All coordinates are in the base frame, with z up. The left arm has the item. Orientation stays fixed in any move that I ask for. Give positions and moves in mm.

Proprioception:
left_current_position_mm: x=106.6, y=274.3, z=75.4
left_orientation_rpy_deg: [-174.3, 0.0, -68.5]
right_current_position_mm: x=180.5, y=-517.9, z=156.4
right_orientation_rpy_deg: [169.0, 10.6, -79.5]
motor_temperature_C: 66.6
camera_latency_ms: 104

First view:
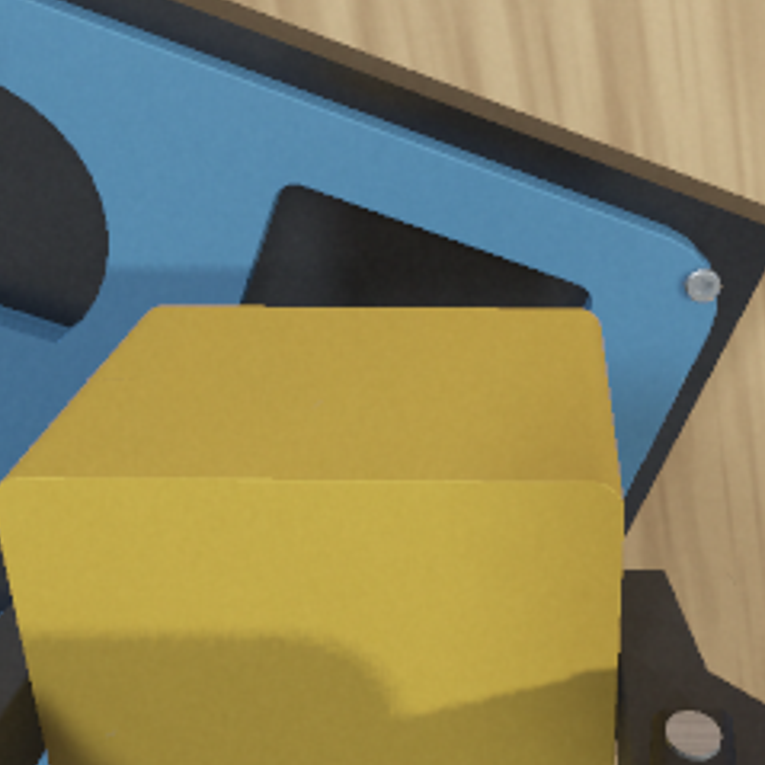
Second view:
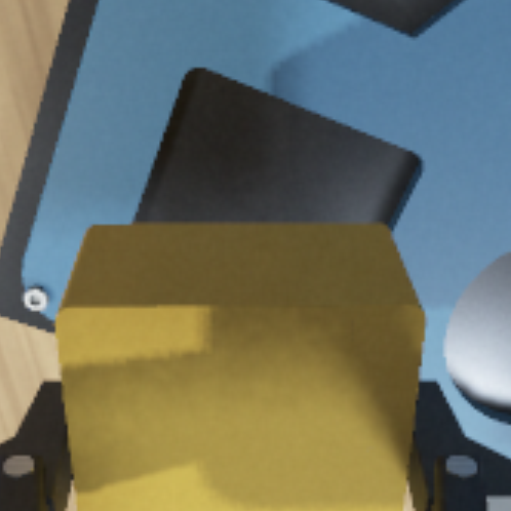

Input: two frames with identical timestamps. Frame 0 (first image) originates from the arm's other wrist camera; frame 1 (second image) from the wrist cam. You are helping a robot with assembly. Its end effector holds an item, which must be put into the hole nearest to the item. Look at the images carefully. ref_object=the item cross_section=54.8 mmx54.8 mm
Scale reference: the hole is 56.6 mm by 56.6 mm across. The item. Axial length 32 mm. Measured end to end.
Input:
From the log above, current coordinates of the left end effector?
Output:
x=106.6, y=274.3, z=75.4

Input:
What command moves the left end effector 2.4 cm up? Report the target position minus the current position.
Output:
x=0.0, y=0.0, z=24.0
